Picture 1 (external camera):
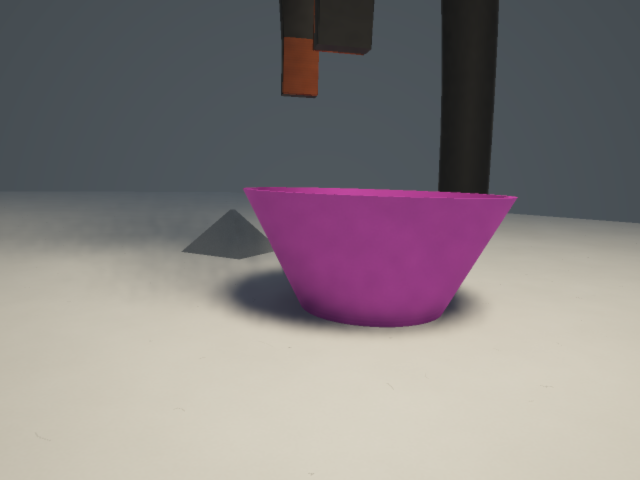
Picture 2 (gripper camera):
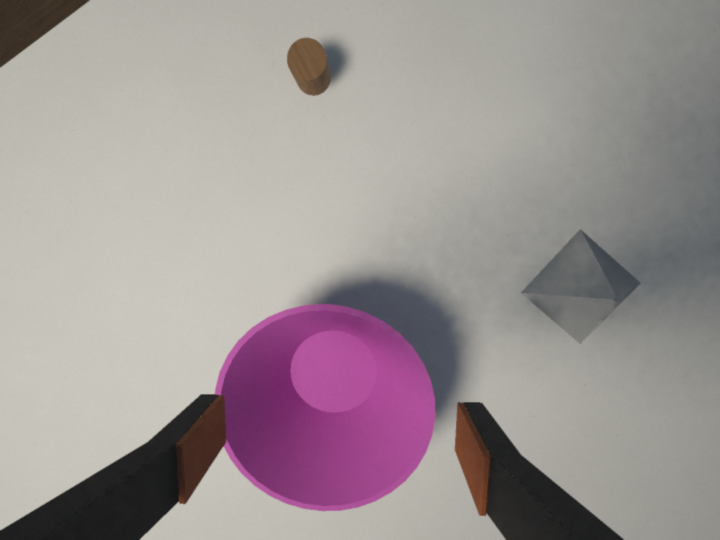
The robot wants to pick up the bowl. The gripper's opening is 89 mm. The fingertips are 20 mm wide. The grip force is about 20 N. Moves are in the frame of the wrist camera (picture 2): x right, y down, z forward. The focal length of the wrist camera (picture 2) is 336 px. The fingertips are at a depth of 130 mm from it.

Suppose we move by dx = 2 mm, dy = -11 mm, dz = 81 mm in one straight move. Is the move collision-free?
No.

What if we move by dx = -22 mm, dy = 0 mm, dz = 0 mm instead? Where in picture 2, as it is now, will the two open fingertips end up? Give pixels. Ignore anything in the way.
(170, 418) and (399, 425)

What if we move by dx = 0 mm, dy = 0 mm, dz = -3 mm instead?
(223, 421) and (457, 429)

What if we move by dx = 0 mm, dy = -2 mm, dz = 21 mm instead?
(244, 393) and (442, 399)

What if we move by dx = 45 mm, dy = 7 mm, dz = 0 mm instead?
(340, 437) and (572, 445)
